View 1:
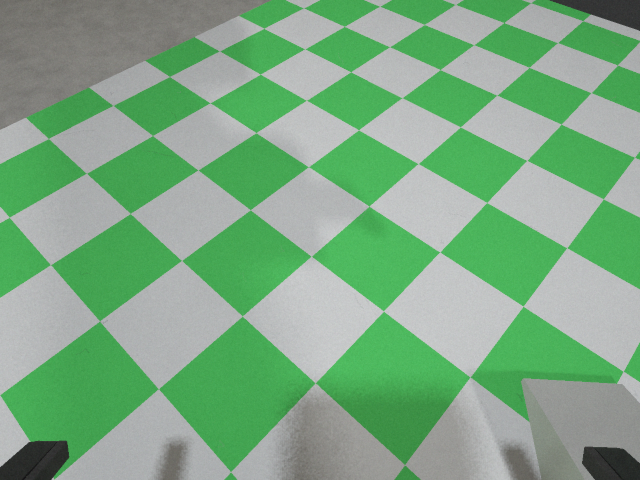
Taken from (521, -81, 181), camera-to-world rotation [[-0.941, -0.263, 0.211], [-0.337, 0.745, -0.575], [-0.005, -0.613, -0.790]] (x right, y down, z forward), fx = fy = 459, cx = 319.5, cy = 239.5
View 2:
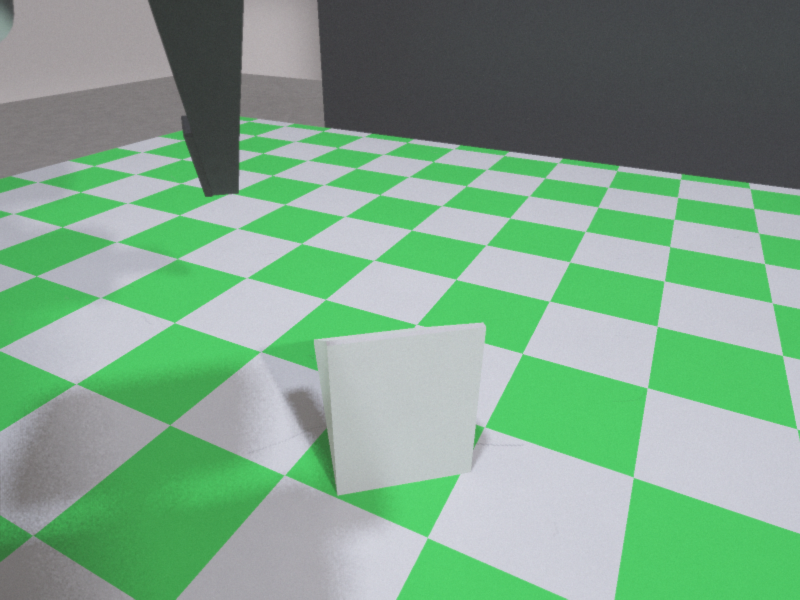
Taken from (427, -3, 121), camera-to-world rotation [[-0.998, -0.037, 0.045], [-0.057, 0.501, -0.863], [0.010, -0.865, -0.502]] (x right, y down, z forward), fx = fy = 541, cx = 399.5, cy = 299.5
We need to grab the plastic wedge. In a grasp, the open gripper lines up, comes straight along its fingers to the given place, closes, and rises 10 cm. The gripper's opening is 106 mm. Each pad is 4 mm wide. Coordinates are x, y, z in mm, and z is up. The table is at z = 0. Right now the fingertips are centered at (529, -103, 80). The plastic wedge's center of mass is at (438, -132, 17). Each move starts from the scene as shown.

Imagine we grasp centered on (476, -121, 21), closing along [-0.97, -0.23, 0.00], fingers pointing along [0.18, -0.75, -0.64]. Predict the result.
A finger hits the plastic wedge on the way in.

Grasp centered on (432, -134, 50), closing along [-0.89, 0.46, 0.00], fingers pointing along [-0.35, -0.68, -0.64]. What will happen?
The fingers miss it, and close on air.

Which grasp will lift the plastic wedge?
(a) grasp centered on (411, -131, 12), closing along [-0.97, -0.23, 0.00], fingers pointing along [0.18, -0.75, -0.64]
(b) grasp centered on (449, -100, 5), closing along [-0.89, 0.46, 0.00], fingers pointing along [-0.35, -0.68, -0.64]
(a)

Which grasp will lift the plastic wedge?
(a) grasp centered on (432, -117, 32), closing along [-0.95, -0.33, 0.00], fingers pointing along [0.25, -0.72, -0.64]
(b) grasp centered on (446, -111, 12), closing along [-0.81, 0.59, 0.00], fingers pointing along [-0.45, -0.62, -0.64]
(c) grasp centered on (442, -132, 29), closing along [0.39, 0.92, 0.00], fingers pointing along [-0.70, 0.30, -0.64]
(a)

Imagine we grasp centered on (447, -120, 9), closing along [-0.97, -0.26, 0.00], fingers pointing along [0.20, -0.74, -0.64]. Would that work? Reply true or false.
true

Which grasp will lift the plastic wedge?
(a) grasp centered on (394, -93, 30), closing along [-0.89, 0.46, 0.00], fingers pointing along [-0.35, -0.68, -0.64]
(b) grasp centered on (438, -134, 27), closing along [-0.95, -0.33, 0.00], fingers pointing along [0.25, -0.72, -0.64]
(b)
